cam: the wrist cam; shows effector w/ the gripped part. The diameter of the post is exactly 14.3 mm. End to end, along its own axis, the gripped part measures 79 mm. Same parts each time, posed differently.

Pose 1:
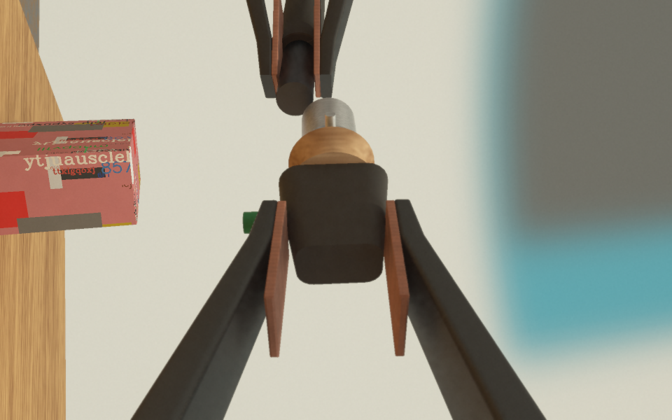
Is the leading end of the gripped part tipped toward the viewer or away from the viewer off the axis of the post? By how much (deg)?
0°
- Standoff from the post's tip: 8.8 mm

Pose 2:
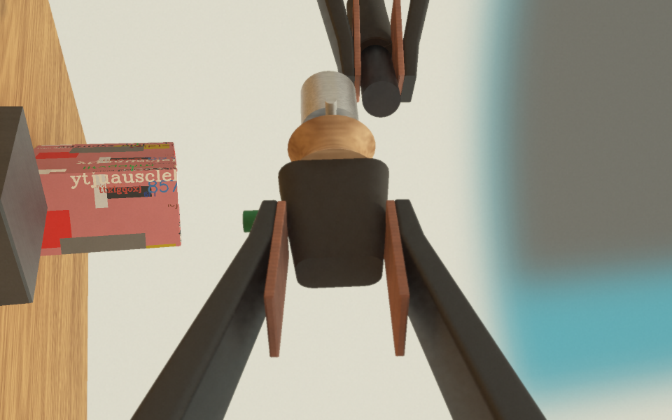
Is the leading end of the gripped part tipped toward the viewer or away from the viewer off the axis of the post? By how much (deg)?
15° toward
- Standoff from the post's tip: 2.7 mm

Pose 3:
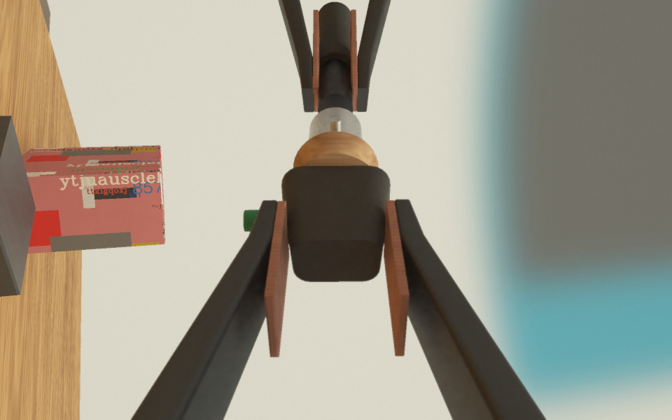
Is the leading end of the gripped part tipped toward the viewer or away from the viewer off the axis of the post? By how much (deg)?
0°
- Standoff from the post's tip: 19.2 mm

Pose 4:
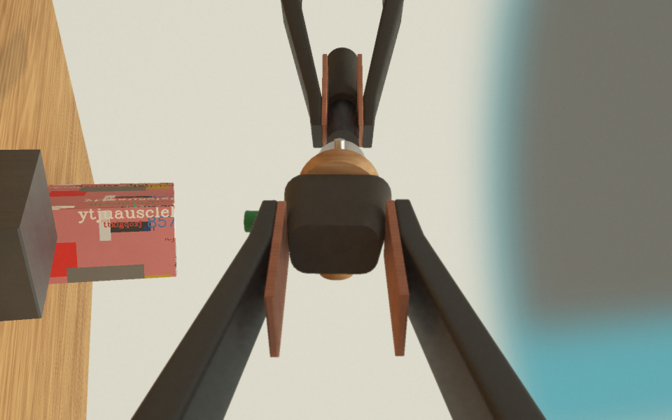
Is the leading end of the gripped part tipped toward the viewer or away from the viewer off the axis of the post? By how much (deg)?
8° away
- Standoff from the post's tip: 28.7 mm

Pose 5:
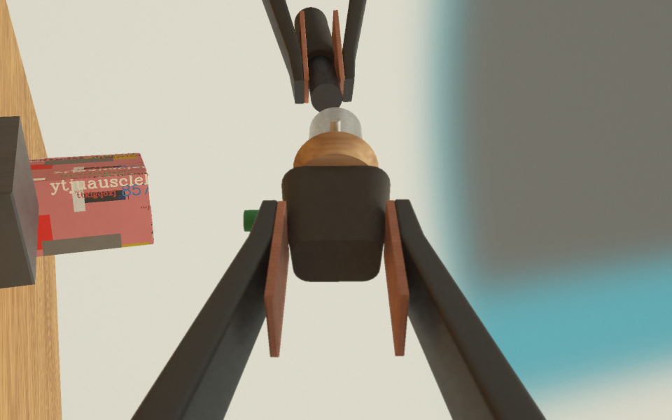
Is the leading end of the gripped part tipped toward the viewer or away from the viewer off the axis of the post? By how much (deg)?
1° toward
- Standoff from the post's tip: 46.7 mm

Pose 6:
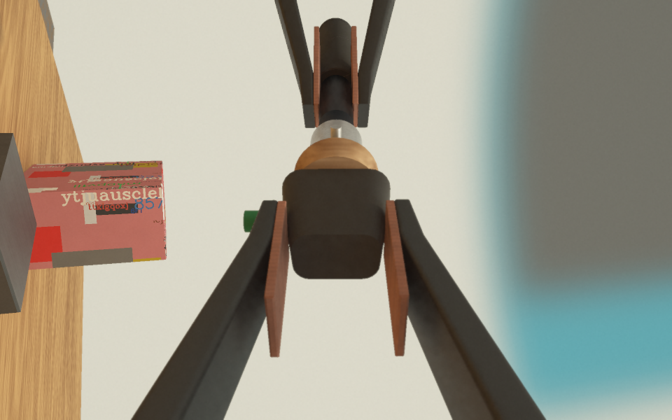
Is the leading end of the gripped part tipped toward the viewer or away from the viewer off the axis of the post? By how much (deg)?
4° away
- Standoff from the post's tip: 15.9 mm

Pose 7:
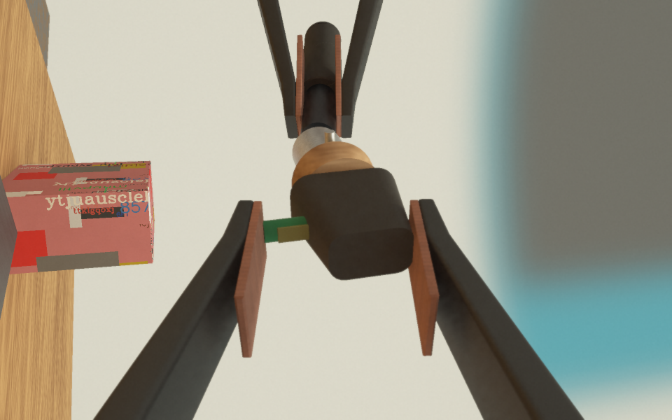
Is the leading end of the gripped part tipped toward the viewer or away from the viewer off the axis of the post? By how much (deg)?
8° away
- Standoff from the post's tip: 11.2 mm

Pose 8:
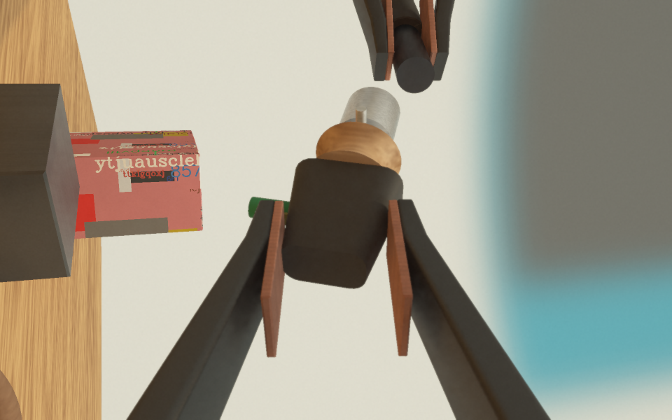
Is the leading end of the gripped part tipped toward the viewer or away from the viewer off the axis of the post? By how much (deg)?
6° toward
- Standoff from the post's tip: 11.4 mm
